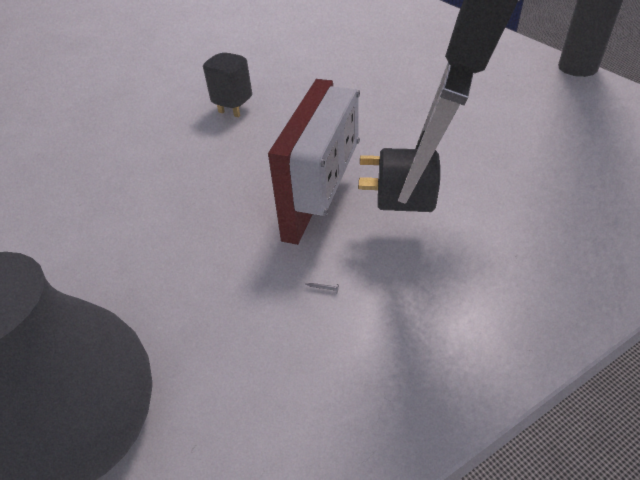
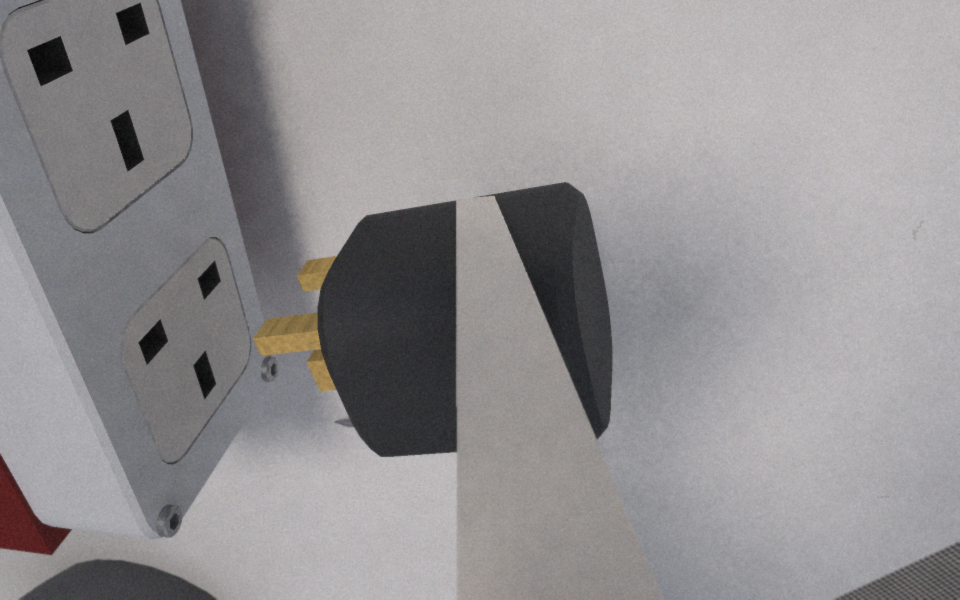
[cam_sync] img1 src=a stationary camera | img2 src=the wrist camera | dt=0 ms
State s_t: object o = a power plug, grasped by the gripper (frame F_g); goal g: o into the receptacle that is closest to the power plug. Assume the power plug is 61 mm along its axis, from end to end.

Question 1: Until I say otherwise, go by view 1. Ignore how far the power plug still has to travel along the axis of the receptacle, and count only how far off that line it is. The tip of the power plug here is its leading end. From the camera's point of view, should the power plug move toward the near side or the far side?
Toward the near side.
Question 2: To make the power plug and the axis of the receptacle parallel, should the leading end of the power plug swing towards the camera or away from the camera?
away
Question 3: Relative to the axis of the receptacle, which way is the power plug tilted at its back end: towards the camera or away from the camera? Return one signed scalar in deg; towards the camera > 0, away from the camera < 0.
-10
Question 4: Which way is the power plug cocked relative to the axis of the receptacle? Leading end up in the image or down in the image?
down
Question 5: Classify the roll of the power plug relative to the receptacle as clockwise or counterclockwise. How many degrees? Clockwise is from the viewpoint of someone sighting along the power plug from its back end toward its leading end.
0°
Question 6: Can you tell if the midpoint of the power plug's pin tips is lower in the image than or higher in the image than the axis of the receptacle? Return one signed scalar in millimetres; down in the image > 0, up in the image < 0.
3.0
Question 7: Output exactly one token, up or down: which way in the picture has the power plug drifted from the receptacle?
down
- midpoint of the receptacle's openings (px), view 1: x=332, y=170
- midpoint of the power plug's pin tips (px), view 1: x=358, y=178
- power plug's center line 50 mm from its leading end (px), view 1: x=422, y=180
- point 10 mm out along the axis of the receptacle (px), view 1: x=344, y=172
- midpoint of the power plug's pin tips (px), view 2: x=301, y=342
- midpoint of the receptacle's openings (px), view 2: x=195, y=346
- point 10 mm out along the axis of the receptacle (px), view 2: x=240, y=350
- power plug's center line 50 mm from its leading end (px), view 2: x=537, y=314
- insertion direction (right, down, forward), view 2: [-0.98, -0.06, 0.18]
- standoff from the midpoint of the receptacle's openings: 21.8 mm
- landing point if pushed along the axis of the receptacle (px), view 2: x=204, y=335
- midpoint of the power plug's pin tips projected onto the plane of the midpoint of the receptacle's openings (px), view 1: x=332, y=174
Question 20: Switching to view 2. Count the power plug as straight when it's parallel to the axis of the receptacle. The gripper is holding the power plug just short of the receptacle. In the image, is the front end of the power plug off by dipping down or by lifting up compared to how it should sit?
down
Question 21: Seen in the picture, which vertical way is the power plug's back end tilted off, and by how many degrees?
Up, 10°
